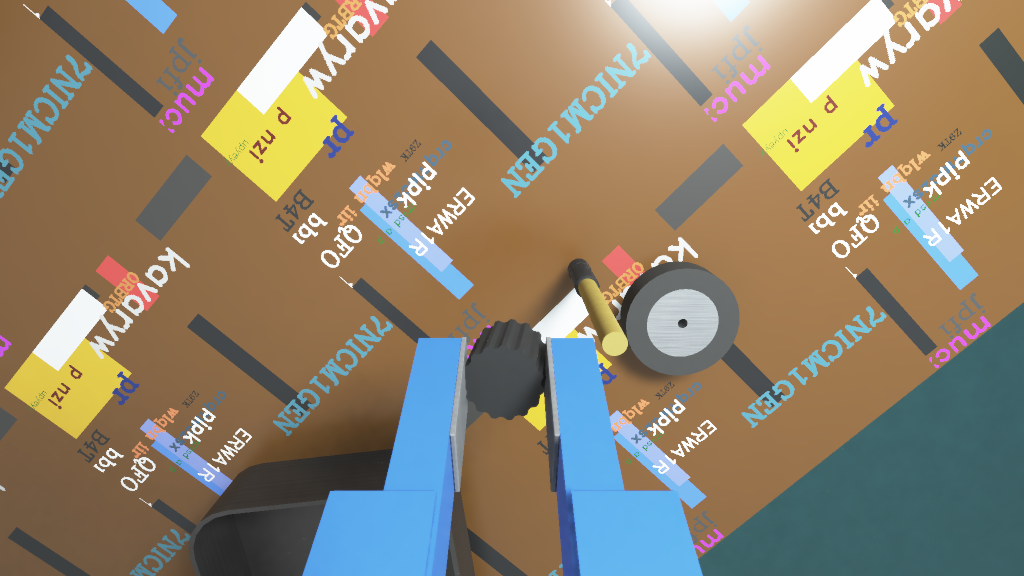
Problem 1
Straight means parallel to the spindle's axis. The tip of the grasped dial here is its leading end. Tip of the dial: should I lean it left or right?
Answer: Left.

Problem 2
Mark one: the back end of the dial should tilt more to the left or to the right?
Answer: right

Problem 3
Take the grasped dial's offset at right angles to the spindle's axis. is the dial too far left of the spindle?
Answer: yes

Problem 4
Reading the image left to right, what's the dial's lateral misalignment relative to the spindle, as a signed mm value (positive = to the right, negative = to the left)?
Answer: -34.2 mm
